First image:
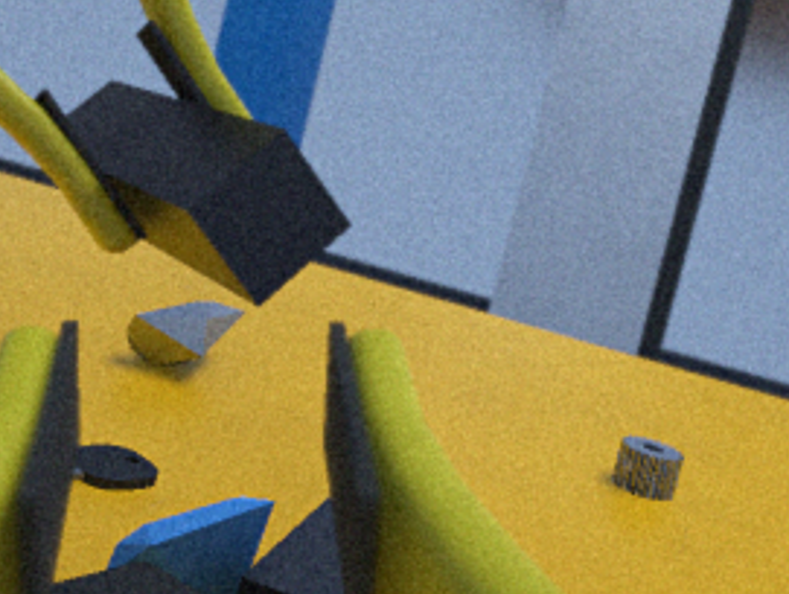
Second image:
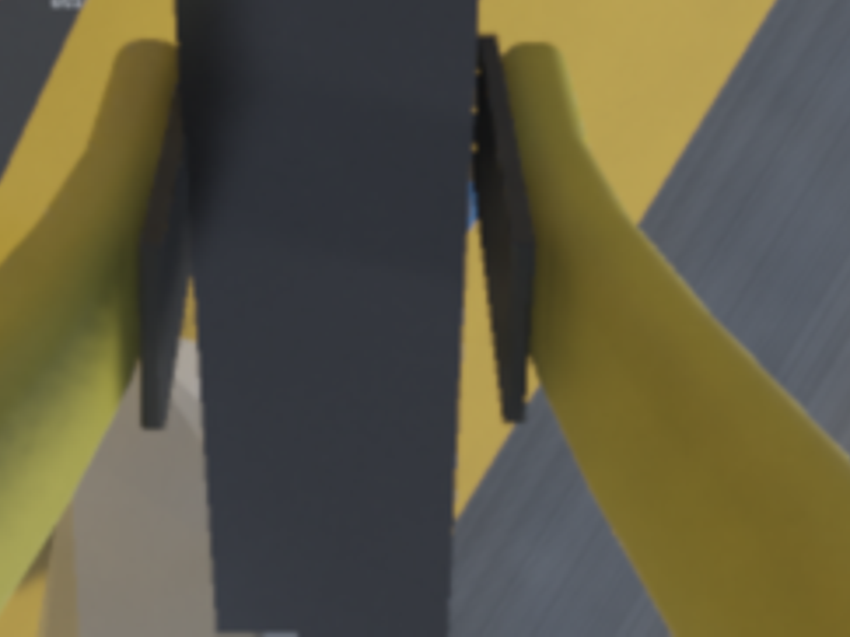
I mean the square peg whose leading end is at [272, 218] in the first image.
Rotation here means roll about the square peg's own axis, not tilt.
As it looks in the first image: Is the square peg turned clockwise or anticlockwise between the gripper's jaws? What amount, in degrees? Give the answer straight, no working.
5 degrees anticlockwise
